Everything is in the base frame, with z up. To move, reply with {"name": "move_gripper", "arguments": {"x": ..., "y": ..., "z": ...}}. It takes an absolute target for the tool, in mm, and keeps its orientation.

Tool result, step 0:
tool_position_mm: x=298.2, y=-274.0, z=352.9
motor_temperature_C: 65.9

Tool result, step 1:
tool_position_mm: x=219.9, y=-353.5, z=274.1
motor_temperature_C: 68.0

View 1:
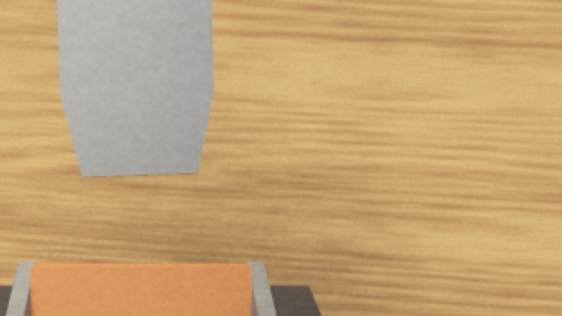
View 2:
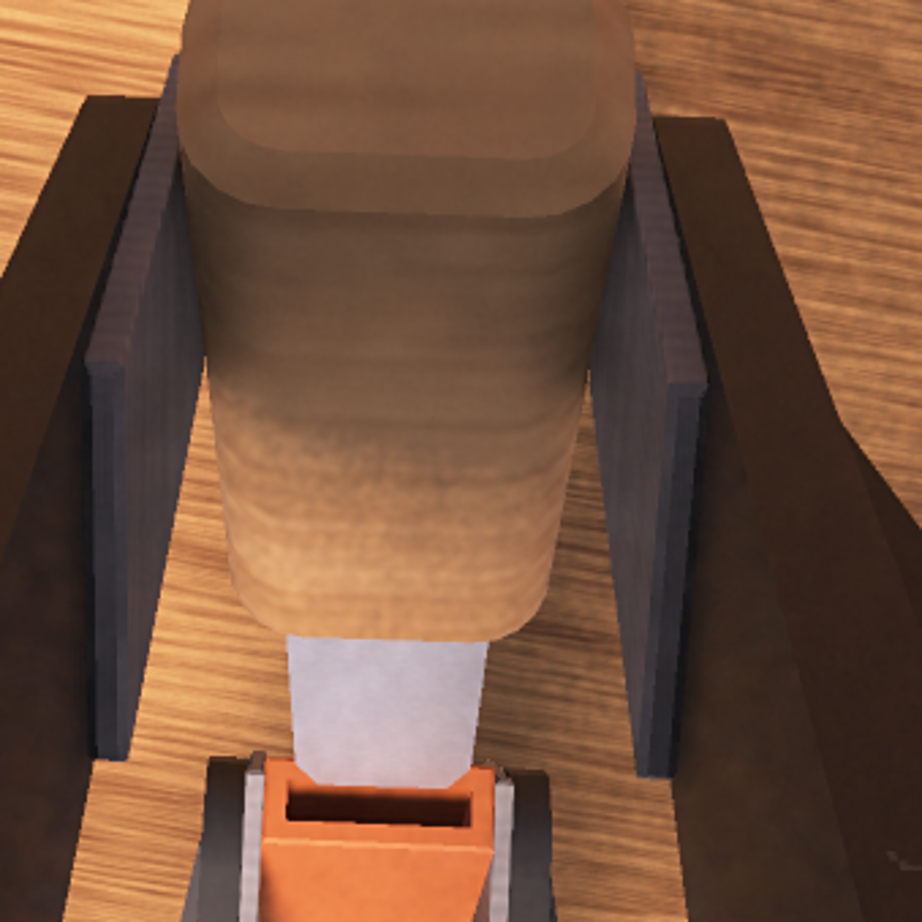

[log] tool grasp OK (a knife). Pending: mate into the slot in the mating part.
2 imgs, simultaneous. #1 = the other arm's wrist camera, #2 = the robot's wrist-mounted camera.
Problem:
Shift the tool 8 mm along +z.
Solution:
{"name": "move_gripper", "arguments": {"x": 219.9, "y": -353.5, "z": 282.1}}
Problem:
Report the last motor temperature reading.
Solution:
68.0 C
